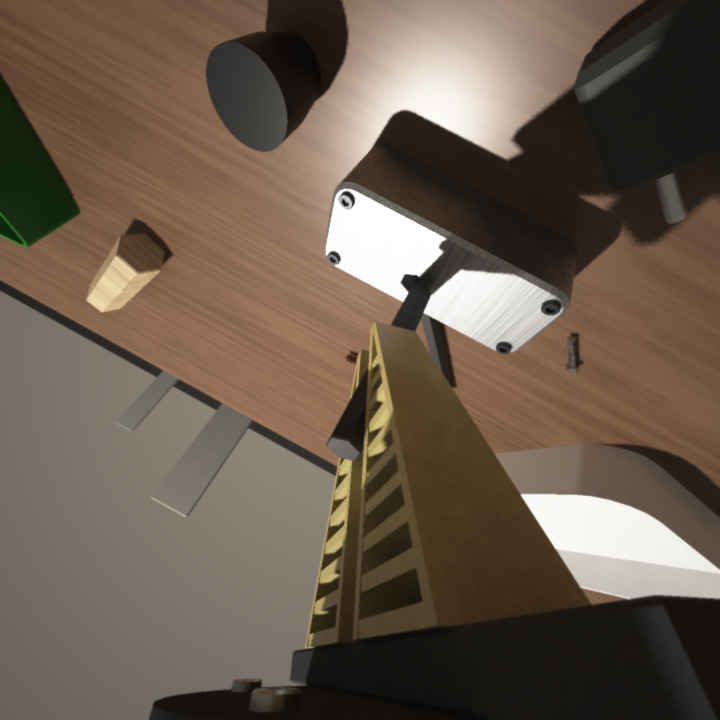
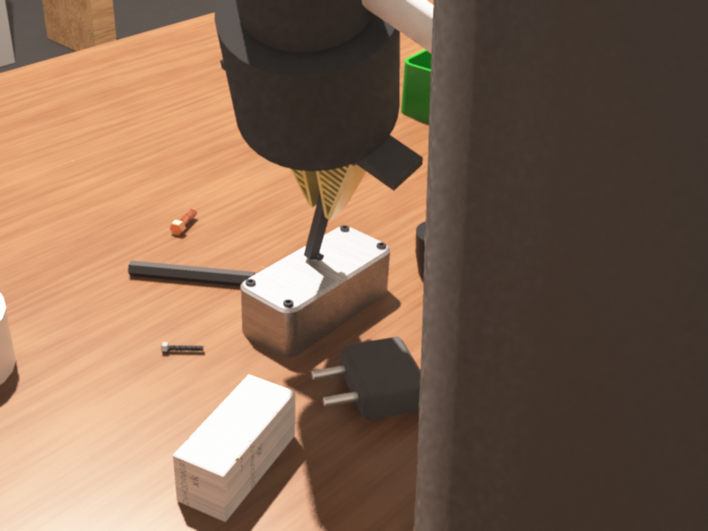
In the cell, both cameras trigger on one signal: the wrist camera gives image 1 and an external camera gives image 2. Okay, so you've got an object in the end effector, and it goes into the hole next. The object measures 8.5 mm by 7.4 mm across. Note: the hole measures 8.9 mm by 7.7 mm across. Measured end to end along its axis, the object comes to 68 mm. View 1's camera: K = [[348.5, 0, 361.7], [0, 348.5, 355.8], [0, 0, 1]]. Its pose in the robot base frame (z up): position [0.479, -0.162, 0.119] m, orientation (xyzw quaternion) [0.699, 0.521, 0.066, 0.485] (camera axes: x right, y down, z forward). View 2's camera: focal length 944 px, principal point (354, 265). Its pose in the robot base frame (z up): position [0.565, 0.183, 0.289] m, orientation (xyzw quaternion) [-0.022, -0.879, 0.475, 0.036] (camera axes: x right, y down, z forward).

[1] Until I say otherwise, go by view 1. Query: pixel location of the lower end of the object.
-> (419, 293)

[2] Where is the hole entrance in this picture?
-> (412, 283)

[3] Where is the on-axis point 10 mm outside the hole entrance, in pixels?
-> (402, 302)

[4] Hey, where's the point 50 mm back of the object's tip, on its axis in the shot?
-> (371, 391)

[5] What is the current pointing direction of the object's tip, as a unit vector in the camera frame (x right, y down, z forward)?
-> [0.36, -0.61, 0.70]

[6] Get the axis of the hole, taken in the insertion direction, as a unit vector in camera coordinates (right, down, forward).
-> [0.41, -0.75, 0.52]

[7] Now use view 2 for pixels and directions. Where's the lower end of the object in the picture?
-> (311, 255)

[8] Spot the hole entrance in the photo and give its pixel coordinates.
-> (316, 256)

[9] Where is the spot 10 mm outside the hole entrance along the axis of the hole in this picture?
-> (316, 239)

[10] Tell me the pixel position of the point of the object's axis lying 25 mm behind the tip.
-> (321, 217)

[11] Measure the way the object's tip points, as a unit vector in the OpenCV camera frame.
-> [-0.22, 0.73, 0.65]

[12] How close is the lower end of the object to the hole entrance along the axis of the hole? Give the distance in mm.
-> 2.4 mm

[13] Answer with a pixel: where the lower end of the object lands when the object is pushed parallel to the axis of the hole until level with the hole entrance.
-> (311, 259)

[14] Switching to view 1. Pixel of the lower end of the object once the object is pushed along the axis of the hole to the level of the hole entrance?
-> (422, 288)

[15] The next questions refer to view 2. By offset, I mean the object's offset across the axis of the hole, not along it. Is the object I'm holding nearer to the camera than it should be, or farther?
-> It's nearer than it should be.

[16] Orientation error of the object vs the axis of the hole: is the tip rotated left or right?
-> Left

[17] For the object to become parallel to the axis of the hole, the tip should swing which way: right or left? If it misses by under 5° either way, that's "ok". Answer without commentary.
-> Right

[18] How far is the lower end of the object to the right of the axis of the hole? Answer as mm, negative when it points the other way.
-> -2.5

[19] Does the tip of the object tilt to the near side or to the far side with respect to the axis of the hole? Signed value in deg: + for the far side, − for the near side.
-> 9

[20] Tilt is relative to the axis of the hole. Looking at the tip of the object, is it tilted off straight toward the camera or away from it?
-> Away

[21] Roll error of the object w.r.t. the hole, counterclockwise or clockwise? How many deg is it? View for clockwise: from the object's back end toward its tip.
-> 0°
